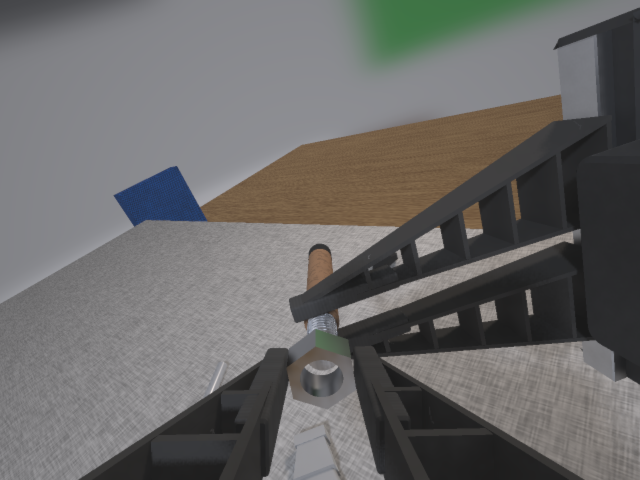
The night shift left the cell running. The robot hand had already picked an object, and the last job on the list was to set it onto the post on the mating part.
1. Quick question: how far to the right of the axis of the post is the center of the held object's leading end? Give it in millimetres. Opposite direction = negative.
-0.4
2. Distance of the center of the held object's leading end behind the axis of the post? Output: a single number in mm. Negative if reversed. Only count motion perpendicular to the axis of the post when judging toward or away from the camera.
-3.2
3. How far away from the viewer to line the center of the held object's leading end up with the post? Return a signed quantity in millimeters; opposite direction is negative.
3.2
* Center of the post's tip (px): (322, 356)
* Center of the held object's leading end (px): (321, 358)
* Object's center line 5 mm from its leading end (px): (321, 369)
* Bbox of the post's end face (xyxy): [306, 342, 339, 371]
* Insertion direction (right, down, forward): [-0.01, -0.27, 0.96]
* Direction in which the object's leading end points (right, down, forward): [-0.01, -0.27, 0.96]
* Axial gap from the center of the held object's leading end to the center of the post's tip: 5.2 mm
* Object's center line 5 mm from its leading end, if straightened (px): (321, 369)
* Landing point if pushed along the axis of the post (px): (321, 347)
